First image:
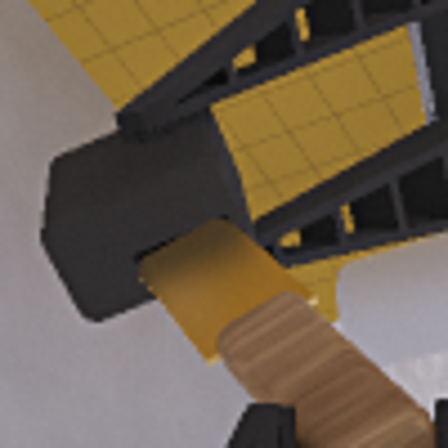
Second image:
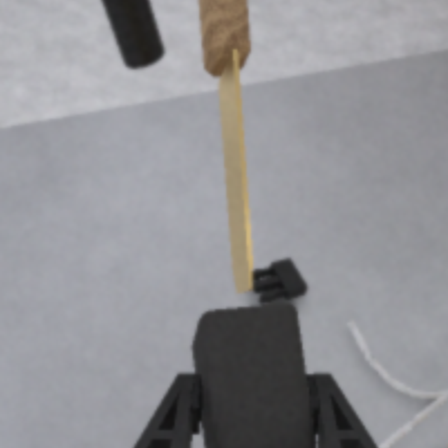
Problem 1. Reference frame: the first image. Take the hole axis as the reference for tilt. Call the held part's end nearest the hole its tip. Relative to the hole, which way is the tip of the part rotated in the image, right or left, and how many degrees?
Left, 13 degrees
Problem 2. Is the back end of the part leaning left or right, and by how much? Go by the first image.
Right, 13°
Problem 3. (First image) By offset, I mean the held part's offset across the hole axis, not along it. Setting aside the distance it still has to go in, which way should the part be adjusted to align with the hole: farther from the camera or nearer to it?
Farther
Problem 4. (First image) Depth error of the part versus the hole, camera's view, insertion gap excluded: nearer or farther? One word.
nearer
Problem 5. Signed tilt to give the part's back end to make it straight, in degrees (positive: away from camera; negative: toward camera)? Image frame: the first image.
+6°
